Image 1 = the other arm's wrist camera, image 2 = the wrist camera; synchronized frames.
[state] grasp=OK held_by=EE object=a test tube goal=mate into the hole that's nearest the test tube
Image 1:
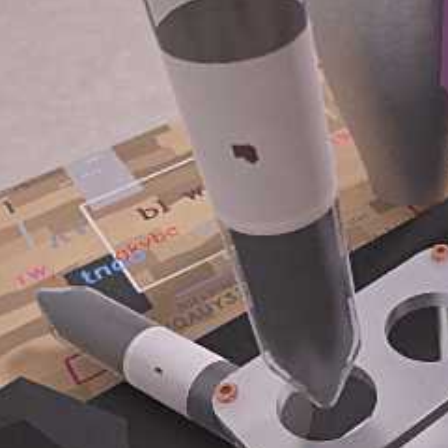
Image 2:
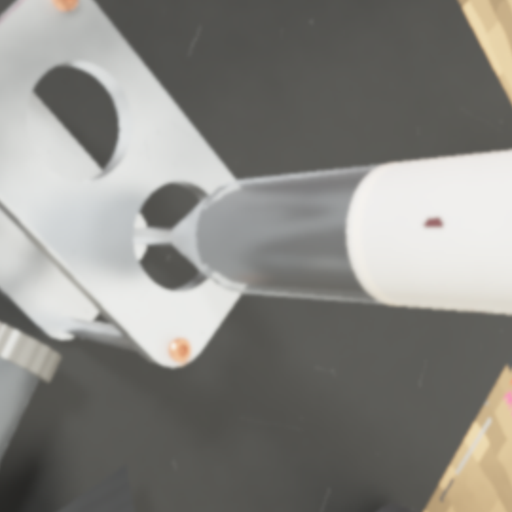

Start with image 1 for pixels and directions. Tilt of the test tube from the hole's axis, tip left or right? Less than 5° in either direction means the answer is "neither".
neither
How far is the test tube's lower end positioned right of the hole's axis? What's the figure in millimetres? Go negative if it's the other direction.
-0.2
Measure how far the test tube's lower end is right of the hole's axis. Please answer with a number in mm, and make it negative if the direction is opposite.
-0.2
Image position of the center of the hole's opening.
(326, 399)
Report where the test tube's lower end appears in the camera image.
(325, 399)
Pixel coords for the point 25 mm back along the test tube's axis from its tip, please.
(308, 328)
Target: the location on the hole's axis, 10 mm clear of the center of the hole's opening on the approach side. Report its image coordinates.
(319, 373)
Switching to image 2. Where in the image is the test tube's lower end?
(181, 237)
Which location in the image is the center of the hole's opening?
(180, 236)
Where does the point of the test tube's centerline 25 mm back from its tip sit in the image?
(254, 236)
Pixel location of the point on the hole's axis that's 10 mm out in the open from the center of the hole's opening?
(208, 236)
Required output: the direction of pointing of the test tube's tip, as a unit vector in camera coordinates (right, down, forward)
[-0.53, 0.02, 0.85]
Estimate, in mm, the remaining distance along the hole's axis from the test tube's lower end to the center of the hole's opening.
0.2 mm
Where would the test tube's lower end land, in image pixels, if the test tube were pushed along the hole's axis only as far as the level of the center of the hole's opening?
(181, 237)
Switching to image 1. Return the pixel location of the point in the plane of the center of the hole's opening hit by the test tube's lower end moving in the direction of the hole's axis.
(325, 399)
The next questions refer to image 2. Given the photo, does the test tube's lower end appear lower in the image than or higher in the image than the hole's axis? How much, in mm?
0.2 mm lower
